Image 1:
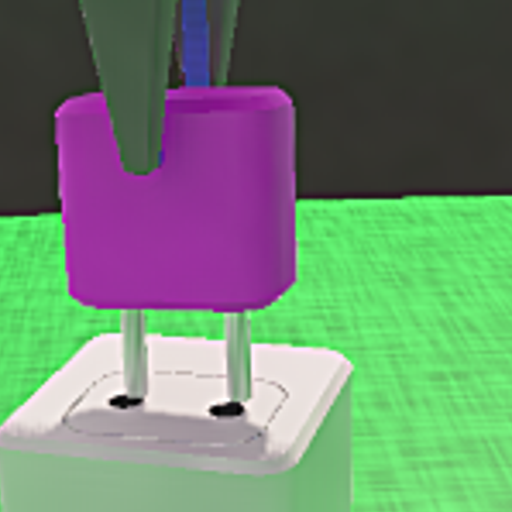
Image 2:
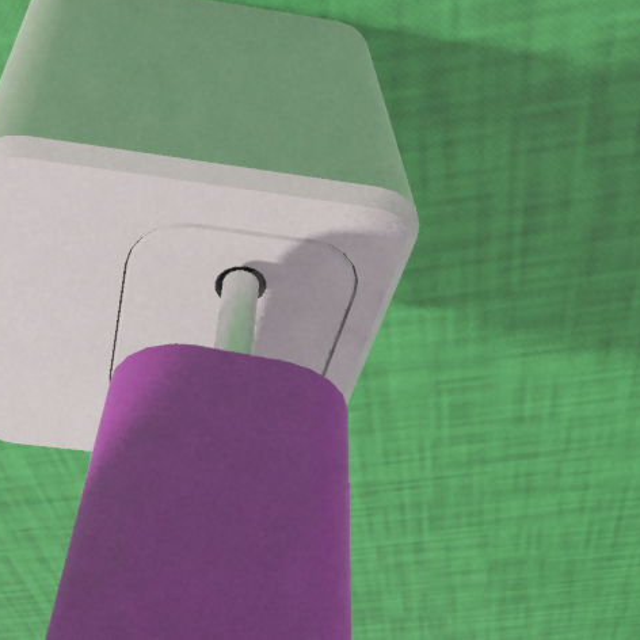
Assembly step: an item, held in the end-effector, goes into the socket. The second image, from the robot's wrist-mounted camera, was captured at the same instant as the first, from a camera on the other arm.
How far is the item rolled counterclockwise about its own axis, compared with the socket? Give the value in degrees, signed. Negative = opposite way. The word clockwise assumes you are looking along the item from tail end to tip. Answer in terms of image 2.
1
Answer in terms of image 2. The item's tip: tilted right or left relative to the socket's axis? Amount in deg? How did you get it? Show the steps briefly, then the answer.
Tip at (229,333)
30 mm back along its center line: (203,540)
If it were straight, that would be at (232,539)
The difference has a component of 29.8 px left
At about 9.64 px/mm, that's 29.8 / 9.64 = 3.1 mm
Its tail end leans asin(3.1 / 30) = 6° that way, so its tip points right
Answer: Right, 6°
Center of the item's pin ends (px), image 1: (188,398)
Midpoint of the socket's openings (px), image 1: (175,405)
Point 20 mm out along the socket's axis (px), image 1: (170,299)
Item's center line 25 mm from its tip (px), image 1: (181,259)
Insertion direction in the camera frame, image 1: [0.03, 0.87, 0.49]
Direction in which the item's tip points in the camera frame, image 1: [0.03, 0.92, 0.40]
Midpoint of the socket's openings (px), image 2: (226,338)
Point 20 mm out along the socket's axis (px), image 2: (228,461)
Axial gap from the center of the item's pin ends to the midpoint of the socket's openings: 1.5 mm
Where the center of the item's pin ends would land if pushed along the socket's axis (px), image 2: (228,325)
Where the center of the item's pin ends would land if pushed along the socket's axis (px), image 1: (188,406)
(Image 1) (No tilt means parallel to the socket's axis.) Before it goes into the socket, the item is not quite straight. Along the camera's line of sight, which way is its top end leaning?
Away from the camera
